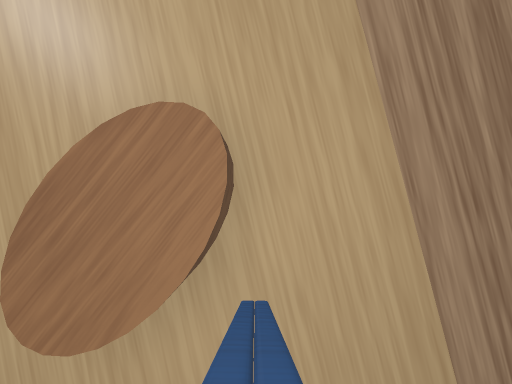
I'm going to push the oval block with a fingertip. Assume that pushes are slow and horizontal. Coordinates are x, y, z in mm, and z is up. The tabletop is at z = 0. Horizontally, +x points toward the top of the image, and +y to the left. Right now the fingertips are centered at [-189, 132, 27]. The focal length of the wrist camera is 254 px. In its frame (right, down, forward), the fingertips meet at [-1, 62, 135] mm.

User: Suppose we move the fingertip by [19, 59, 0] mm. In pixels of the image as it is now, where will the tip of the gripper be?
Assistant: [144, 272]

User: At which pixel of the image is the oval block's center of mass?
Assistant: [133, 223]

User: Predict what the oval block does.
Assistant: It slides, and turns clockwise by about 15° (seen from above).

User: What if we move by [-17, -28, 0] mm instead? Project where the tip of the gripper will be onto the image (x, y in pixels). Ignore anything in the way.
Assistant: [308, 340]

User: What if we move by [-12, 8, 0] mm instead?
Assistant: [240, 331]

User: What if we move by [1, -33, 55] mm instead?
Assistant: [356, 377]

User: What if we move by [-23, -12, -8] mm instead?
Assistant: [275, 343]

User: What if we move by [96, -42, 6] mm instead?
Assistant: [334, 127]

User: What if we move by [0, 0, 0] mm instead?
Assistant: [254, 308]
